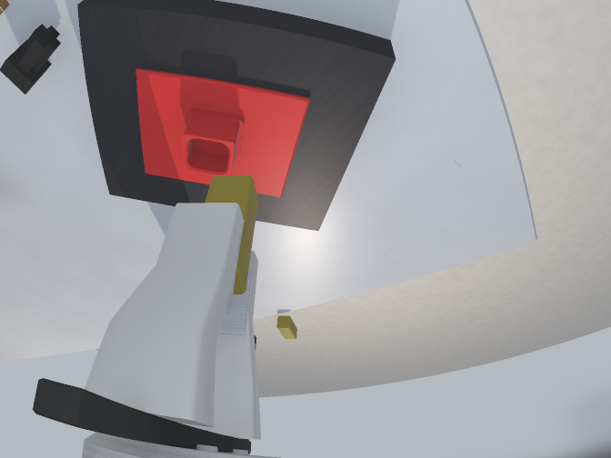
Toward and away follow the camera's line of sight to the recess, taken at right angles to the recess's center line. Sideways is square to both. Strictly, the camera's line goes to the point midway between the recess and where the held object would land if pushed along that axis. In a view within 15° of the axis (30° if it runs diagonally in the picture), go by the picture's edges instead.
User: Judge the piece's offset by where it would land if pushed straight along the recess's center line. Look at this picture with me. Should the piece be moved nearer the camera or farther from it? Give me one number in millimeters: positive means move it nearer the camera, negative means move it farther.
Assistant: -30.5 mm
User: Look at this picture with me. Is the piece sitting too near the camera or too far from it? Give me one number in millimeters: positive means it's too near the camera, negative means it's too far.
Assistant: +30.5 mm
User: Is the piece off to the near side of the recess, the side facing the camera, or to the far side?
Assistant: near
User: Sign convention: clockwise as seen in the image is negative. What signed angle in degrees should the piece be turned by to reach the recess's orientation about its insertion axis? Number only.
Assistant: -16
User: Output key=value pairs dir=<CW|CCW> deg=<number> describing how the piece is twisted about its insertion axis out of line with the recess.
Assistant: dir=CCW deg=16
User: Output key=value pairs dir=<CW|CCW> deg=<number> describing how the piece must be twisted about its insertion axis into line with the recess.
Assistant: dir=CW deg=16
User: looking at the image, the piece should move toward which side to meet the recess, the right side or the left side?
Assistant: the left side
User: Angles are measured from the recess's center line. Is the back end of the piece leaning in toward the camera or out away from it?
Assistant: toward
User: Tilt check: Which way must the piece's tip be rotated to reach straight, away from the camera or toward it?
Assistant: The tip must be rotated 5° toward the camera.
